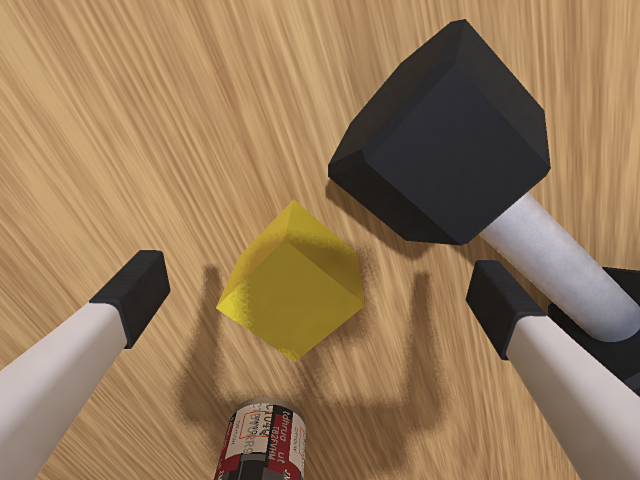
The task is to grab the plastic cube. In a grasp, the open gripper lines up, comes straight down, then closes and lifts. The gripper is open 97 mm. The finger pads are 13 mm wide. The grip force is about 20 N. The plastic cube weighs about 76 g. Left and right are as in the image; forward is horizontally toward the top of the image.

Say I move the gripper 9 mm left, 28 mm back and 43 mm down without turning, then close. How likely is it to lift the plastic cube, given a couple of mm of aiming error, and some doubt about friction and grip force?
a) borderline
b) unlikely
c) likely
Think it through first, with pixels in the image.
Open fingertips: (198, 273) and (404, 280)
Their height above the table: 22 mm
Way in: clear.
The fingers overlap it by 22 mm from their tips.
Width at the pads: 61 mm
Once gripped, the pads press on it head-on.
Weight: about 76 g
Center of mass: (294, 277), 1 mm horizontally from the middle of where it's gripped
The pads can hold that.
Answer: c
